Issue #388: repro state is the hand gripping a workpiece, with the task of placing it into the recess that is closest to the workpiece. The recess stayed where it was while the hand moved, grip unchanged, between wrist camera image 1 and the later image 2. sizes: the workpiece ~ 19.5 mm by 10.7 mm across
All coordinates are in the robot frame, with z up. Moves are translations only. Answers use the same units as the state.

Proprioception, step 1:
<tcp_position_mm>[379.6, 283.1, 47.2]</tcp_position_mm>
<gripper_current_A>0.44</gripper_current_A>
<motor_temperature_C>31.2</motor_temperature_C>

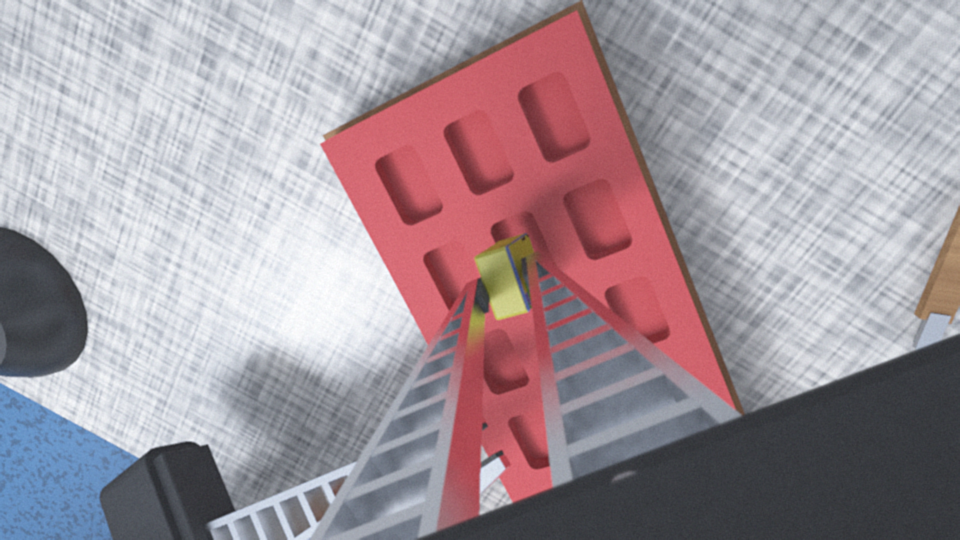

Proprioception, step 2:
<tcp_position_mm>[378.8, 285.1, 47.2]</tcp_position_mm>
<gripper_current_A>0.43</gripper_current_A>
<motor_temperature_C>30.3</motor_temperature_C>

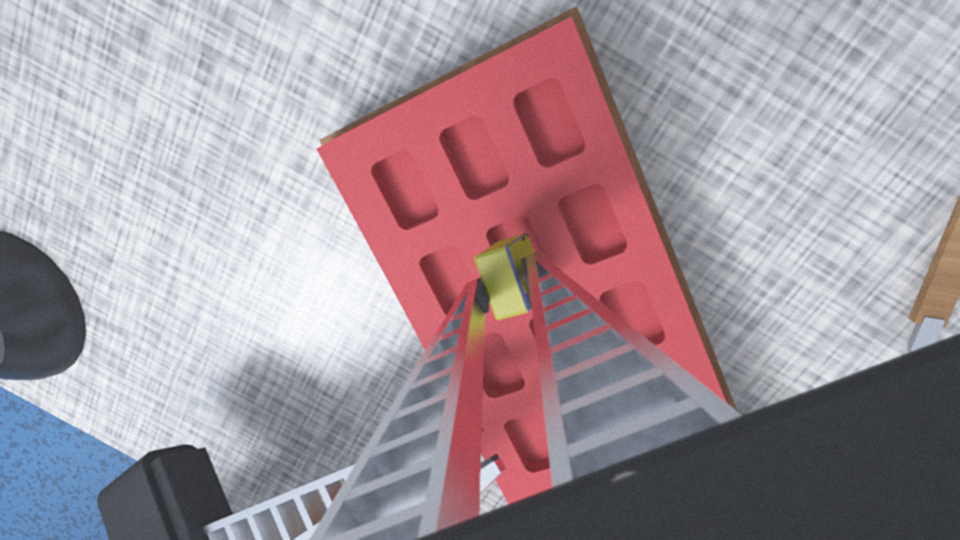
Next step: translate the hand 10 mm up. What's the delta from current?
[0.0, 0.0, 10.0]
